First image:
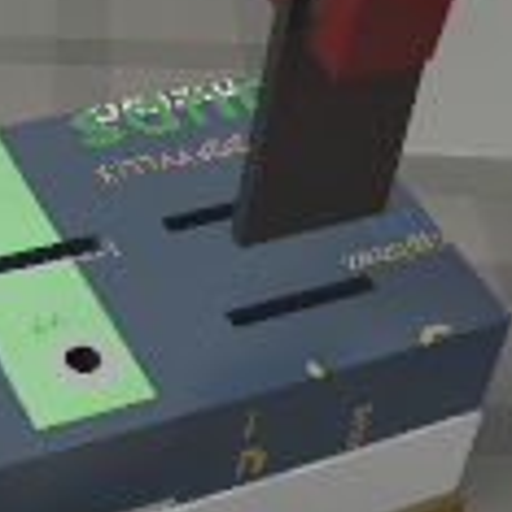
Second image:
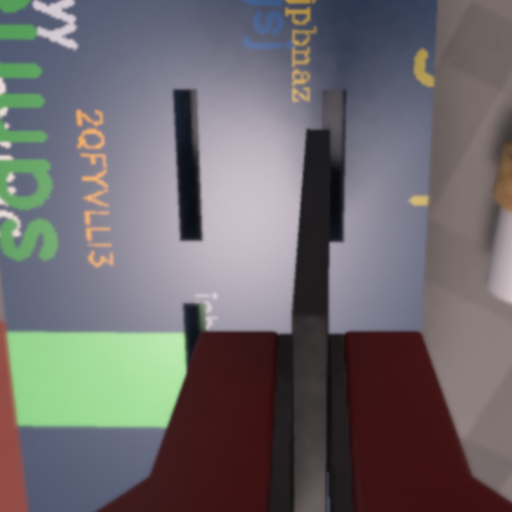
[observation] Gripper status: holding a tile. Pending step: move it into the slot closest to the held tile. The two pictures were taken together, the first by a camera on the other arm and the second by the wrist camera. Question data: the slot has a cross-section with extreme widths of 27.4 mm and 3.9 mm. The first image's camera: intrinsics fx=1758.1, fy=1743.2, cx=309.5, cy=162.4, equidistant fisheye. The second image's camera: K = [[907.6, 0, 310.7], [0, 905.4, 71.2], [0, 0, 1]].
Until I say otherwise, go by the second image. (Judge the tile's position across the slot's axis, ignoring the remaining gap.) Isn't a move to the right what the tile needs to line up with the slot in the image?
Yes

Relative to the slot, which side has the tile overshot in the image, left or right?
Left
